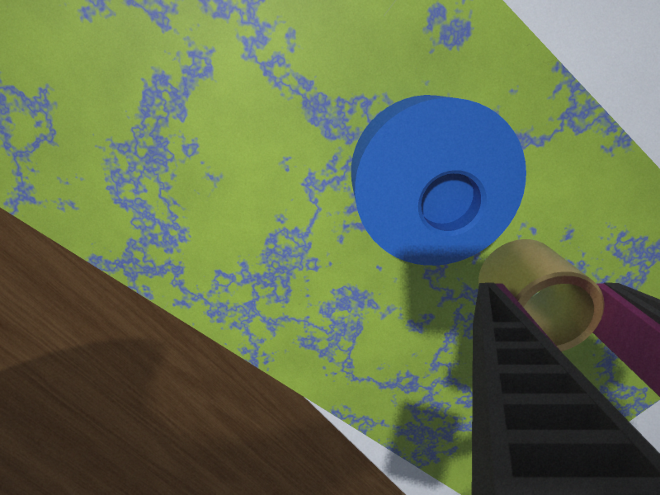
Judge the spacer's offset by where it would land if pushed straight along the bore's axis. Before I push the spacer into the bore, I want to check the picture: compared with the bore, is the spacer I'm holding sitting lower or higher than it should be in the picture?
lower
